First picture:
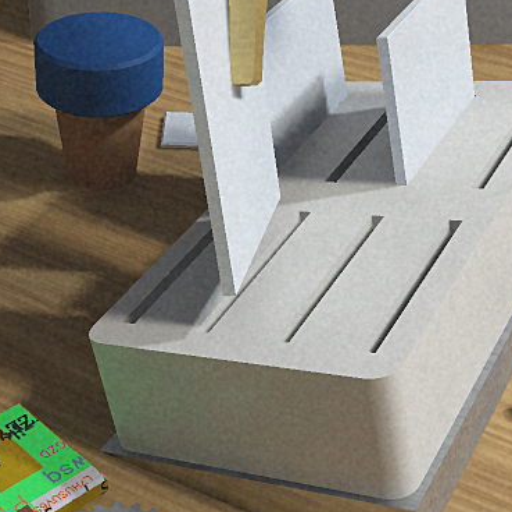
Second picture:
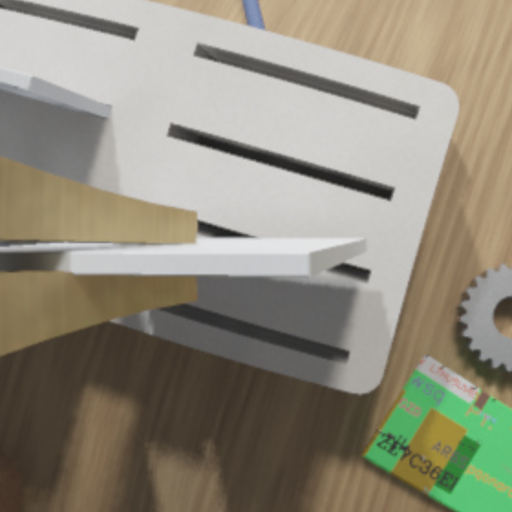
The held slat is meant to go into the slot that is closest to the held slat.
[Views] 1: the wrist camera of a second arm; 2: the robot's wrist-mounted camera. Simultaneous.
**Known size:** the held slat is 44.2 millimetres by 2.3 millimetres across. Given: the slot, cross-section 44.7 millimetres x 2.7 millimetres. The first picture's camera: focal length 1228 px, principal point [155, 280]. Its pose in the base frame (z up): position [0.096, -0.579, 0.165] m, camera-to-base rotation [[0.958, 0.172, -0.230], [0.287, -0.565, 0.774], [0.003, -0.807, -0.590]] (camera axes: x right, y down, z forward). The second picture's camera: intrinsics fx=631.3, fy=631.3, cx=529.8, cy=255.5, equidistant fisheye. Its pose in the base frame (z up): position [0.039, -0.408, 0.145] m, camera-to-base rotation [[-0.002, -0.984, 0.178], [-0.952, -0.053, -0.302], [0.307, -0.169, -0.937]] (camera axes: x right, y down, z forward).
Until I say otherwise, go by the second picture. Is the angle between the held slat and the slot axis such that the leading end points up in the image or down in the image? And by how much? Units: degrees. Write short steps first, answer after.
Leading end at [243, 244]
50 mm back along its center line: [106, 262]
If it were straight, that would be at [144, 273]
The difference has a component of 11.9 px up in the image
At about 10.14 px/mm, that's 11.9 / 10.14 = 1.2 mm
Its back end leans asin(1.2 / 50) = 1° that way, so its leading end points down in the image
Answer: 1° down

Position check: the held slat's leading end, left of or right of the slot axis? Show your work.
Leading end at [243, 244], slot at [254, 243]
Gap along the axis ≈ 4.6 mm
Pushed straight in, it lands at [248, 243]
Its miss has a component of 5.8 px left
Scale that way ≈ 5.25 px/mm
Offset = 5.8 / 5.25 = 1.1 mm
Answer: Left

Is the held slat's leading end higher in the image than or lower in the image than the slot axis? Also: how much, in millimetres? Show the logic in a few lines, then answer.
Leading end at [243, 244], slot at [254, 243]
Gap along the axis ≈ 4.6 mm
Pushed straight in, it lands at [248, 243]
Its miss has a component of 0.6 px up in the image
Scale that way ≈ 5.52 px/mm
Offset = 0.6 / 5.52 = 0.1 mm
Answer: 0.1 mm higher

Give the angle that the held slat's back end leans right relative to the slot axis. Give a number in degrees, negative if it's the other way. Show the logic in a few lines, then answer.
Leading end at [243, 244]
50 mm back along its center line: [106, 262]
If it were straight, that would be at [144, 273]
The difference has a component of 38.2 px left
At about 8.76 px/mm, that's 38.2 / 8.76 = 4.4 mm
Its back end leans asin(4.4 / 50) = 5° that way, so its leading end points right
Answer: -5

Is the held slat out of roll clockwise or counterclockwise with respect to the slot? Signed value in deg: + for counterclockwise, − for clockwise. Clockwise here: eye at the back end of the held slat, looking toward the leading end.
16

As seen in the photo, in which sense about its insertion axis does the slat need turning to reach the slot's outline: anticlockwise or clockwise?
clockwise
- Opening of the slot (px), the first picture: [257, 267]
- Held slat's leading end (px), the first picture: [254, 243]
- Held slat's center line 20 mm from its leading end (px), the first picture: [238, 142]
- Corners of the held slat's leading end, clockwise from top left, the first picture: [269, 198], [280, 198], [236, 296], [223, 296]
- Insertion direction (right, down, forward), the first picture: [0.21, 0.85, 0.47]
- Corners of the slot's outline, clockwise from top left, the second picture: [147, 204], [371, 269], [367, 284], [143, 218]
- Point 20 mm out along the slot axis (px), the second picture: [230, 251]
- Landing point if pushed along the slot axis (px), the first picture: [258, 264]

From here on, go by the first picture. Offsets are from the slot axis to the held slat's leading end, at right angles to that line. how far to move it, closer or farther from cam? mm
closer, 1.0 mm
